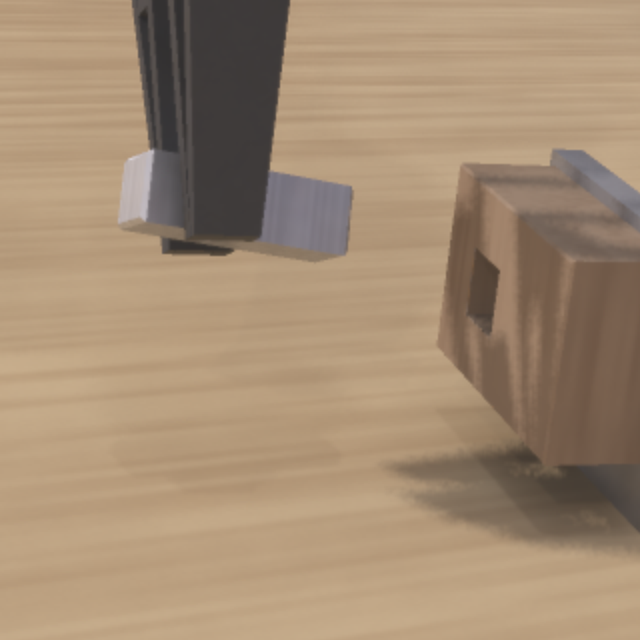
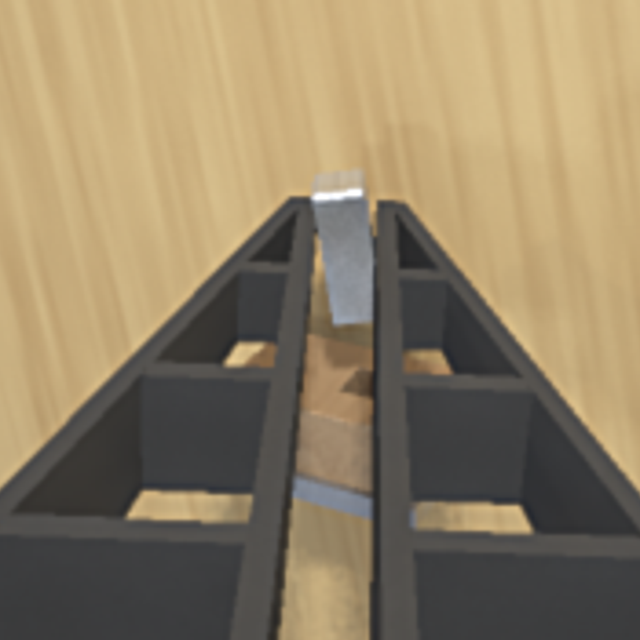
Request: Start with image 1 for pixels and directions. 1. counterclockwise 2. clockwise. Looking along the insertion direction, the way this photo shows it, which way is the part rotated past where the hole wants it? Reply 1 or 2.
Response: 1
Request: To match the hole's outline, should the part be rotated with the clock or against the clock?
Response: with
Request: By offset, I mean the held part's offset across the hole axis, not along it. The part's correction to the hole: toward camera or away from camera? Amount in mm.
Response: Away from camera, 1 mm.
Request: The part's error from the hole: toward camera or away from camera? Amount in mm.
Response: Toward camera, 1 mm.
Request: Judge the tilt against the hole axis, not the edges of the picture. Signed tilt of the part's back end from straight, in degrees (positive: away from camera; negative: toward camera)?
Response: -7°
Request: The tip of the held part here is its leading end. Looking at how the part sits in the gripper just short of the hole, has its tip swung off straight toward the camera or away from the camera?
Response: Its tip has swung 7° away from the camera.
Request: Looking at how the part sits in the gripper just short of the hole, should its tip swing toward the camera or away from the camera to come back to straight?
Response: Its tip should swing 7° toward the camera.
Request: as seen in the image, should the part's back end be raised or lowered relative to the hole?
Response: it should be lowered.
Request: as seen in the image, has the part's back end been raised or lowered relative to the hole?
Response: it's been raised.
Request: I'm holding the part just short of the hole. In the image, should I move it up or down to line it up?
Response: down
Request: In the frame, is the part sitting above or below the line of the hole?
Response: Above
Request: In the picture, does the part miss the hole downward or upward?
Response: It misses upward in the picture.
